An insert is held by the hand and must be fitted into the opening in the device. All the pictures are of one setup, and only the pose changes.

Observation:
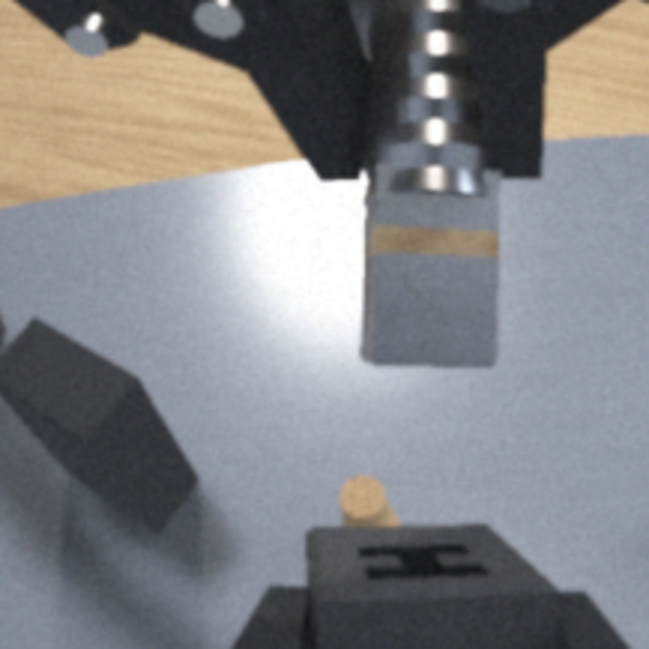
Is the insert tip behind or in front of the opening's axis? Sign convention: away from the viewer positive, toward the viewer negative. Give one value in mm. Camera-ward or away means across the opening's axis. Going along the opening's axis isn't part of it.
0
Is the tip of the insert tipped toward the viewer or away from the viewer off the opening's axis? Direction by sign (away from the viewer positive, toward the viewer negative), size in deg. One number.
-0.2
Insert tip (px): [424, 364]

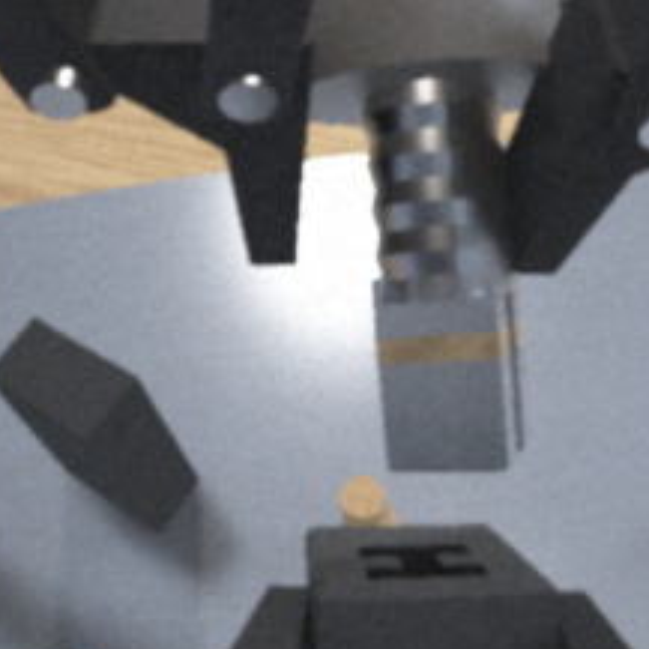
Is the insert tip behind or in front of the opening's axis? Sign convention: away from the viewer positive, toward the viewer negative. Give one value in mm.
-1
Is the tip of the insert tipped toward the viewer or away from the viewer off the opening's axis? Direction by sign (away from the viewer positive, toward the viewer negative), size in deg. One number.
4.4
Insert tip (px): [463, 457]

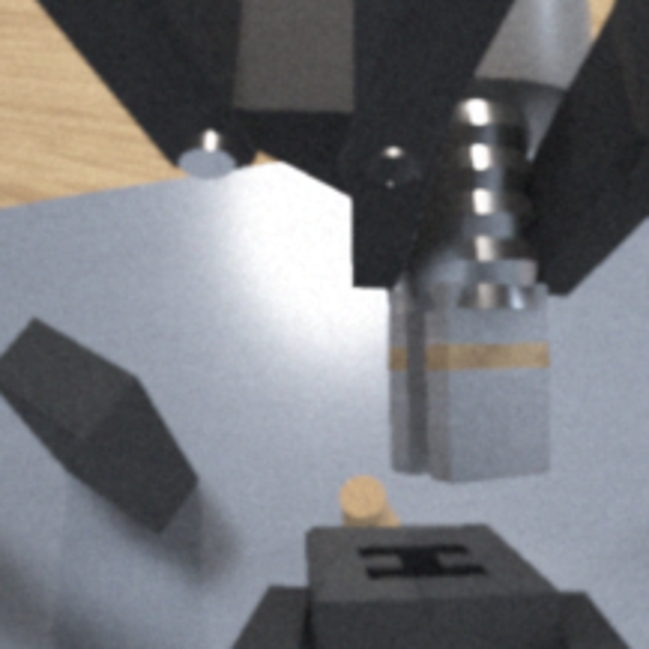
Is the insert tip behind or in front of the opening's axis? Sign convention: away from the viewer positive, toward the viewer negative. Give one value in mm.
1
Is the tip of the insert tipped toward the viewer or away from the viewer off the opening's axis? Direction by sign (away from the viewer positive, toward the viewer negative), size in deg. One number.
-2.3
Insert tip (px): [469, 472]

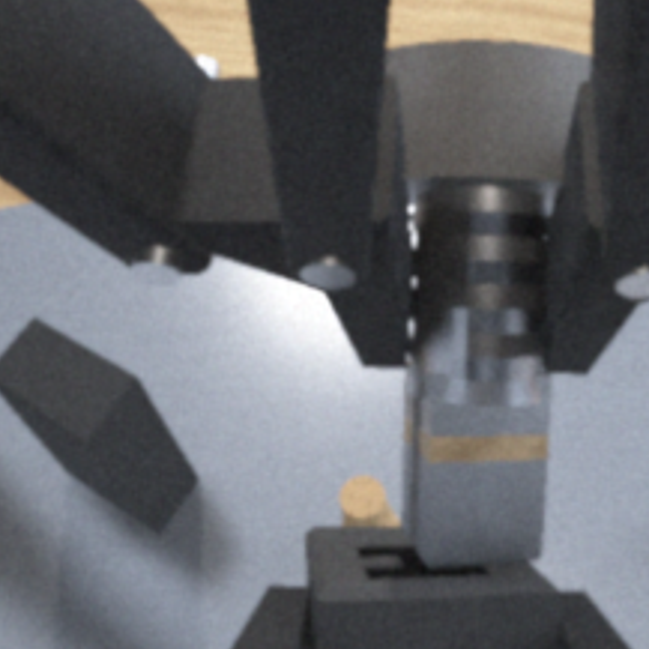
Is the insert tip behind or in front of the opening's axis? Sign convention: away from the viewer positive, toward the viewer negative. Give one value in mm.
1
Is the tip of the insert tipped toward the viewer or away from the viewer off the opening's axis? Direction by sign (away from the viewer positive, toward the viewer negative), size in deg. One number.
3.3
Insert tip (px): [468, 546]

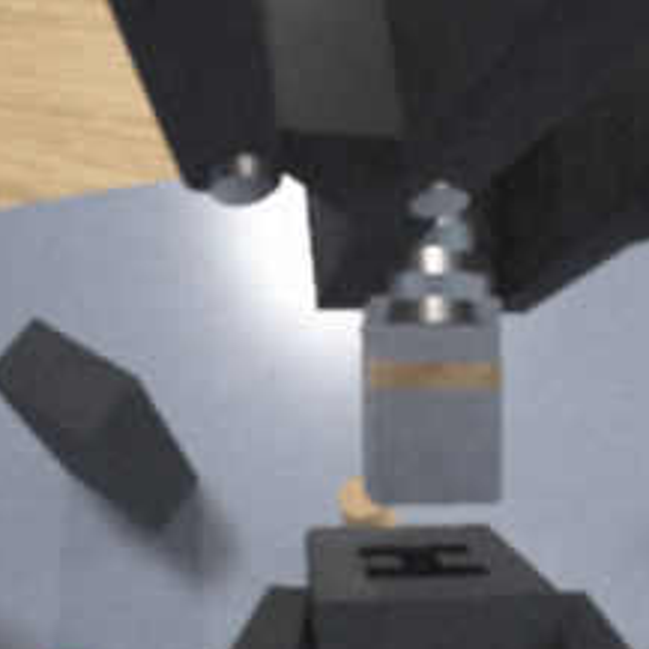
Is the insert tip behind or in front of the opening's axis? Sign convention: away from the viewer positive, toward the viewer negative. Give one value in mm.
-5
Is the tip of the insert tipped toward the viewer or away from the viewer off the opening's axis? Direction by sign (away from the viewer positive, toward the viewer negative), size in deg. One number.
-5.8
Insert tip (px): [427, 498]

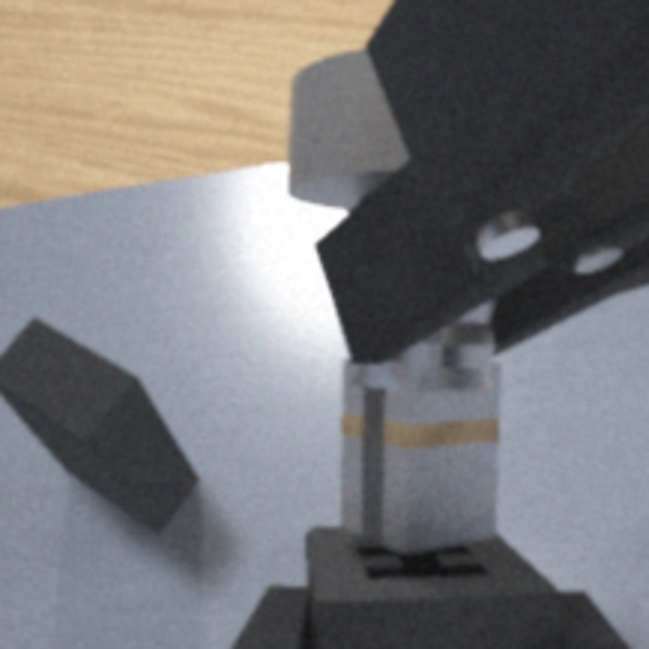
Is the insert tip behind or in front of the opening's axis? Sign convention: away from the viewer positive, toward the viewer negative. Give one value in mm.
4
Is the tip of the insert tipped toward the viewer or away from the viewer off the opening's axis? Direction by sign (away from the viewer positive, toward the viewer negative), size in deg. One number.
0.0
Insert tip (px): [417, 535]

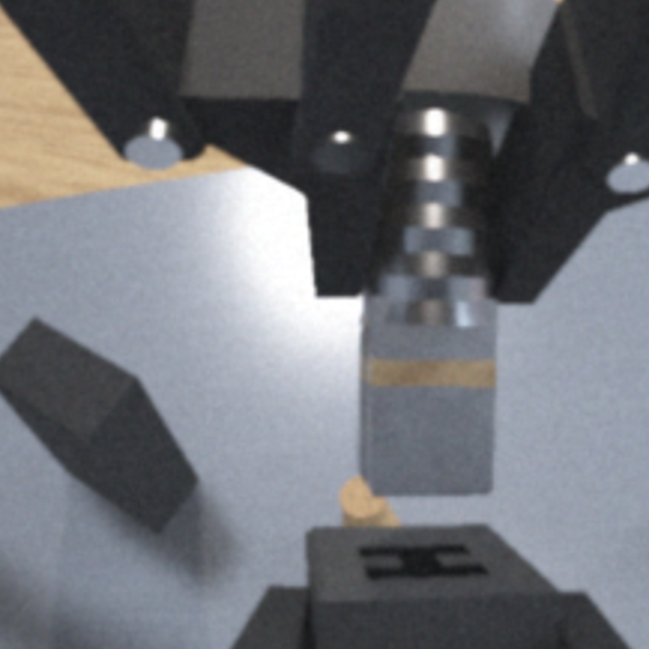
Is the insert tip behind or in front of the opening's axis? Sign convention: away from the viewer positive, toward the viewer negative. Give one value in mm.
0
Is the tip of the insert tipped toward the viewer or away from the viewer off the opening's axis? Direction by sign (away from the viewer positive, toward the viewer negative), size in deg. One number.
0.0
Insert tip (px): [421, 485]

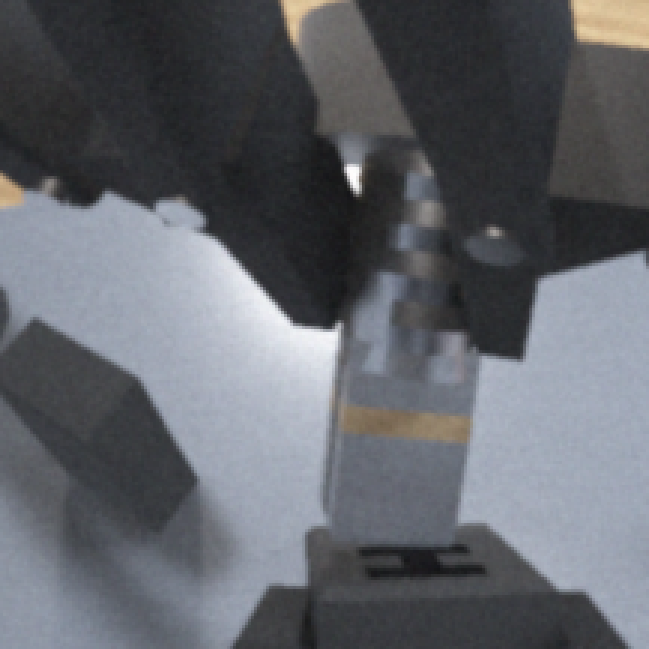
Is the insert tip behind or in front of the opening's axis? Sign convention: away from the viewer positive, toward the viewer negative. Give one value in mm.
-2
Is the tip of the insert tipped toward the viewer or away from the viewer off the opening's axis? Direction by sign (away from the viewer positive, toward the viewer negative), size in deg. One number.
4.3
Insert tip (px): [381, 525]
